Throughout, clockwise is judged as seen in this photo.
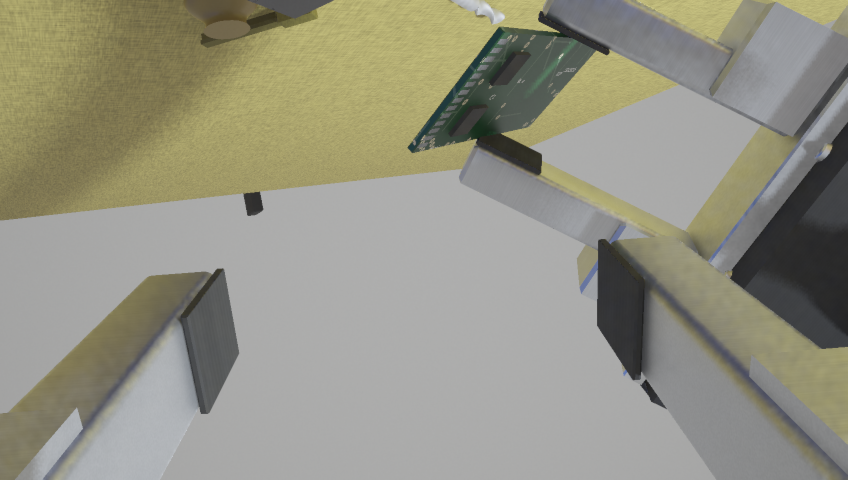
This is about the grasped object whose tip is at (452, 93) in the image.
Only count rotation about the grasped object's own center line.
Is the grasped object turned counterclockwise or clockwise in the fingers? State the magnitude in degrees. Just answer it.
Clockwise, 14°
